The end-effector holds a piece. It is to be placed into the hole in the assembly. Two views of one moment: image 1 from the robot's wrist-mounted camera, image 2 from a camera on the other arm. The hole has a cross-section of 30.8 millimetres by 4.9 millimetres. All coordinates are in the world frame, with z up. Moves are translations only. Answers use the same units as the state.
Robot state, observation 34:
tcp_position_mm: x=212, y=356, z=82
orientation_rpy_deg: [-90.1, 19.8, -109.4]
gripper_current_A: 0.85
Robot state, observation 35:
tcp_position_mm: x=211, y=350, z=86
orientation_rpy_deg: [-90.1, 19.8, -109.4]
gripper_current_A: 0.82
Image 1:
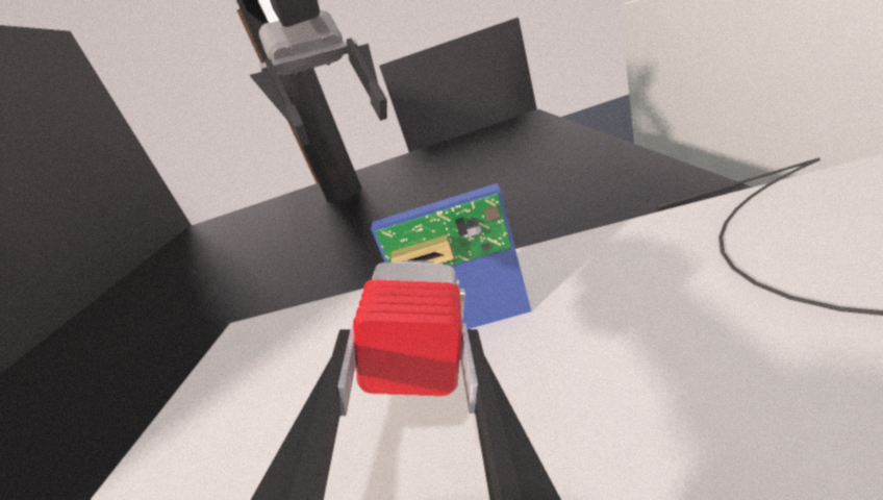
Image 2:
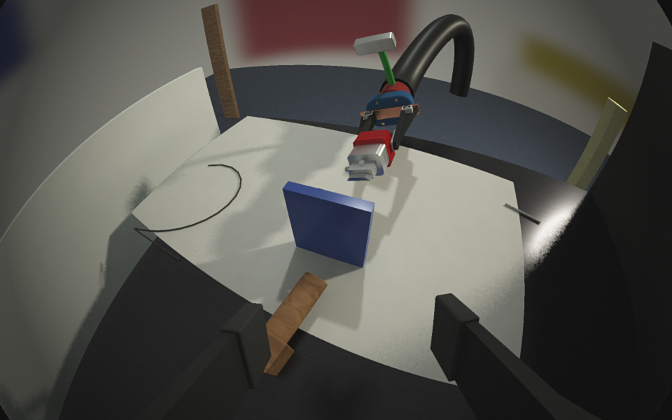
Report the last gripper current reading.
0.82 A
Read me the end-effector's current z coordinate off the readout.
86 mm
